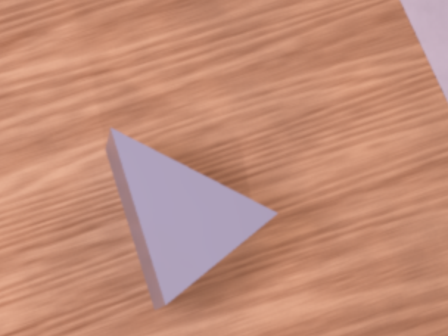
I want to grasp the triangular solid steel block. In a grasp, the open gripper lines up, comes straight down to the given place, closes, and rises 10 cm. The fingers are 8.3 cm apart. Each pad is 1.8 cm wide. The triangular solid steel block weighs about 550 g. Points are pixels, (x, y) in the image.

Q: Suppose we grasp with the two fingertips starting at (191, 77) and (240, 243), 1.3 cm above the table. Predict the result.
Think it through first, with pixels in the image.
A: Way in: a finger hits the triangular solid steel block at (232, 240).
Answer: A finger hits the triangular solid steel block on the way in.
